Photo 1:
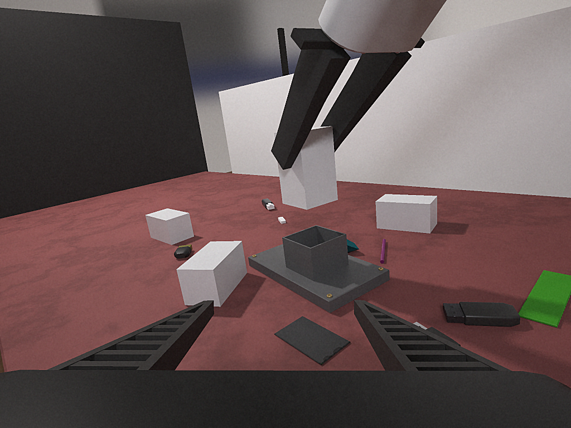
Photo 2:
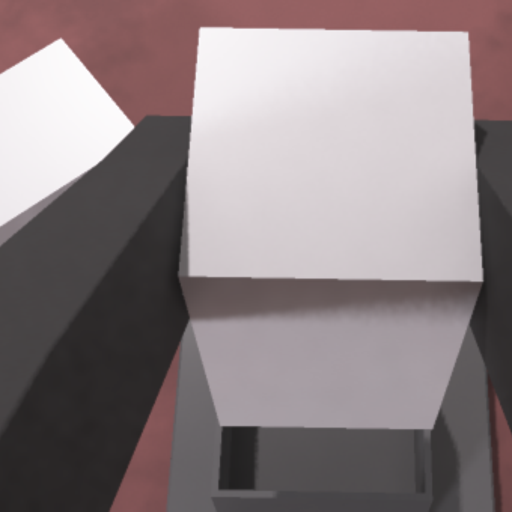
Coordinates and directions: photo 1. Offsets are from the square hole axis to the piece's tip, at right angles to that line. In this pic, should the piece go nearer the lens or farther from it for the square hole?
Nearer
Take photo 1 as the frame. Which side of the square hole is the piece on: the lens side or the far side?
the far side
